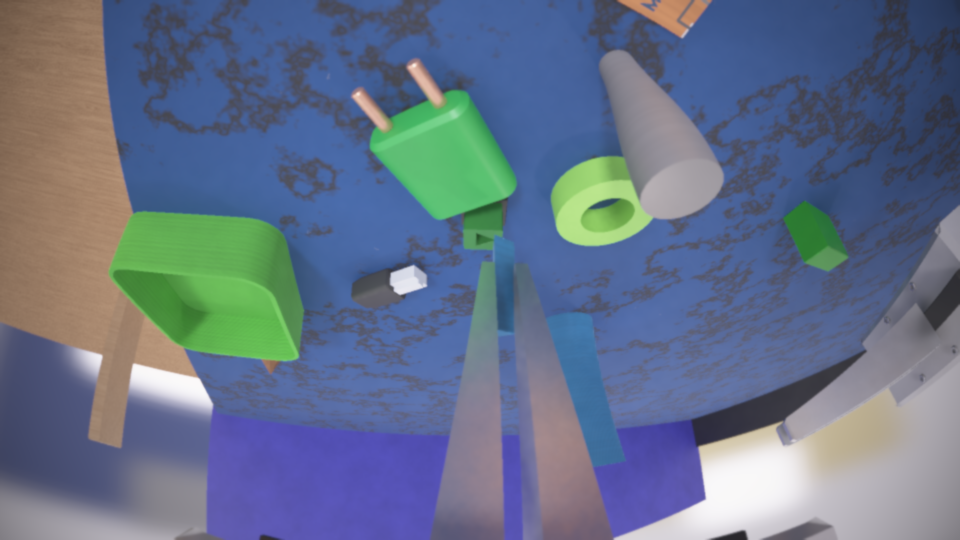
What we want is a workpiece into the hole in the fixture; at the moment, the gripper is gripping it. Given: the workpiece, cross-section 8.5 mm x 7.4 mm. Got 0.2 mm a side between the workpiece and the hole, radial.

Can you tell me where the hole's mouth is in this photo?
(482, 240)
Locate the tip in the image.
(500, 241)
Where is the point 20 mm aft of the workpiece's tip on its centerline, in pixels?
(500, 290)
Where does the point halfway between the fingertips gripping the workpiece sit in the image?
(503, 272)
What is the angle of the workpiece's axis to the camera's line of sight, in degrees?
56
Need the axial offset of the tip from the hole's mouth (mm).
10.3
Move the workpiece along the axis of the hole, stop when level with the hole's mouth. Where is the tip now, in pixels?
(500, 218)
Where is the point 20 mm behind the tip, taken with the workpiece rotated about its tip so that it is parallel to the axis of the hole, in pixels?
(500, 290)
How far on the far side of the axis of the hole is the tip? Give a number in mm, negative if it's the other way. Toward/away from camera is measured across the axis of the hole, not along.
-14.4
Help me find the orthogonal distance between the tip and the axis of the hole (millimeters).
16.0
